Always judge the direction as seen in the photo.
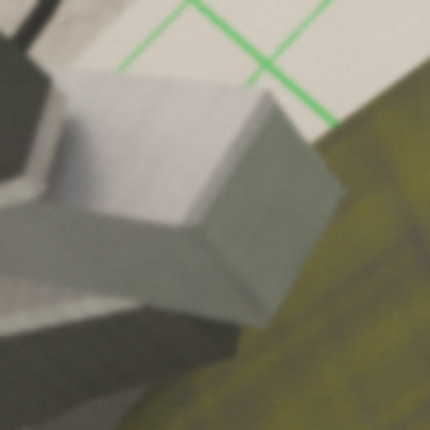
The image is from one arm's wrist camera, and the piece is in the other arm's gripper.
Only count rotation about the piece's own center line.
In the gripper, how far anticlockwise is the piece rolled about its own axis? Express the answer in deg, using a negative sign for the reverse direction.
-6.5
